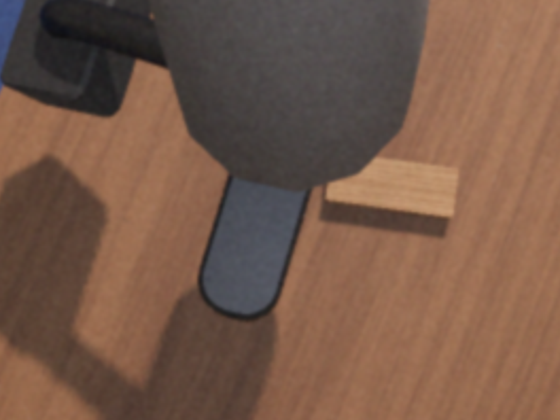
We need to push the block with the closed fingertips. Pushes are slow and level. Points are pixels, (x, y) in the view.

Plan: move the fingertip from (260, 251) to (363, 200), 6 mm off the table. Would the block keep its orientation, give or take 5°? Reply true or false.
false
